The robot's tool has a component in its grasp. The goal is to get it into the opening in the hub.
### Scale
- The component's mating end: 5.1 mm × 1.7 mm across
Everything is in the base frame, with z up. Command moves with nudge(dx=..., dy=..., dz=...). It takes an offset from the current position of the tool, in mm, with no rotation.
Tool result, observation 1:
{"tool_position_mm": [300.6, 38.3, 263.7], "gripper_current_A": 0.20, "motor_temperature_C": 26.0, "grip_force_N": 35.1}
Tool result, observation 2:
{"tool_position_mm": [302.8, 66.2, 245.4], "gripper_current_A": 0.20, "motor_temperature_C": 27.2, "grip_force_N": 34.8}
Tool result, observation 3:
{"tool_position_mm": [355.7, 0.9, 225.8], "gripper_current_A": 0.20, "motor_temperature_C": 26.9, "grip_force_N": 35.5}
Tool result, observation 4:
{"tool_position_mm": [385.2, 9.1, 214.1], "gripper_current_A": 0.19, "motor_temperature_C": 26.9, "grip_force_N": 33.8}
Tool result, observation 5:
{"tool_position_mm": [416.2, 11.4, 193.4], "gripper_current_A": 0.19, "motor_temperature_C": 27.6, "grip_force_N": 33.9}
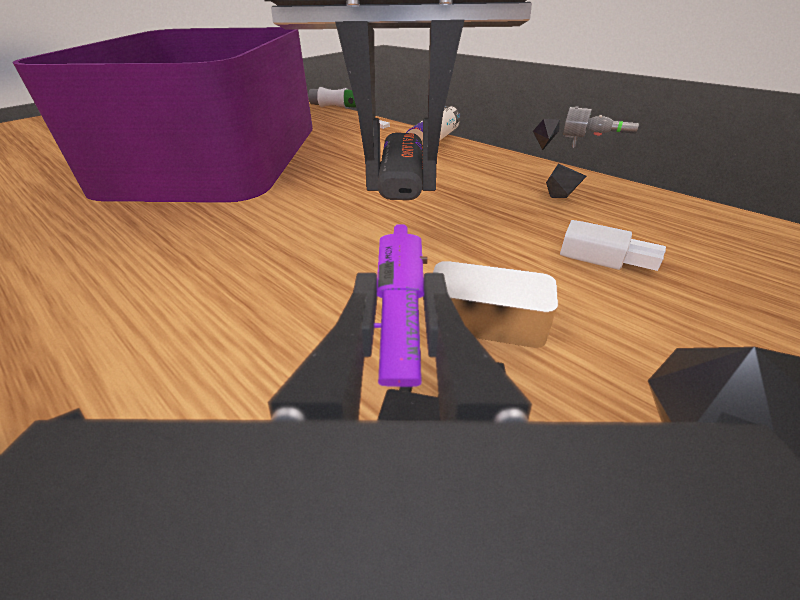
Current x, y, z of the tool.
[416.2, 11.4, 193.4]
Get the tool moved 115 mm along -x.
nudge(dx=-115.0, dy=0.0, dz=0.0)
